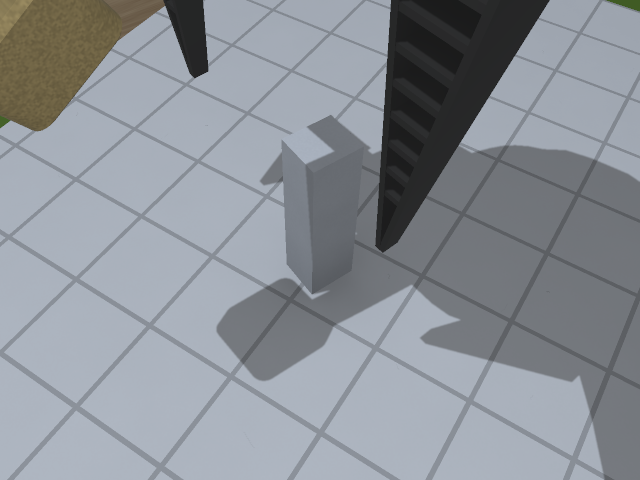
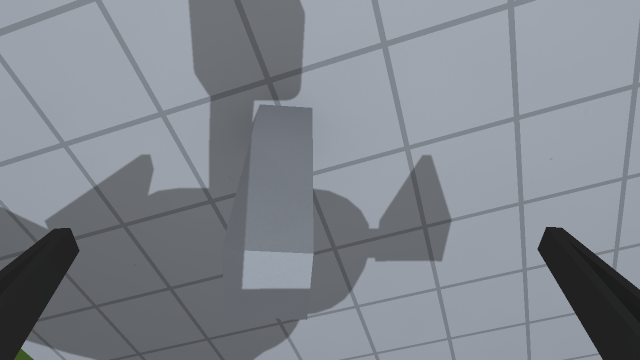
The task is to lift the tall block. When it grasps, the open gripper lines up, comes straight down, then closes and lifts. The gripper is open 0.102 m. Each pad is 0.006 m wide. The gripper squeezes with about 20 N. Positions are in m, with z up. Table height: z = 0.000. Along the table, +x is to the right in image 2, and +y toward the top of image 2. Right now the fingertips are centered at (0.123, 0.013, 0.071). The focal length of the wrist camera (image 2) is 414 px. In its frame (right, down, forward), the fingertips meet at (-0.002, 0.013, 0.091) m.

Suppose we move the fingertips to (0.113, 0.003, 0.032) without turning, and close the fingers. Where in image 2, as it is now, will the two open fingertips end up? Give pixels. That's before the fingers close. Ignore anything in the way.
(114, 179) and (444, 179)

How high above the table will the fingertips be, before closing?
0.032 m

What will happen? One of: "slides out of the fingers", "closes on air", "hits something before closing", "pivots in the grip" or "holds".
holds
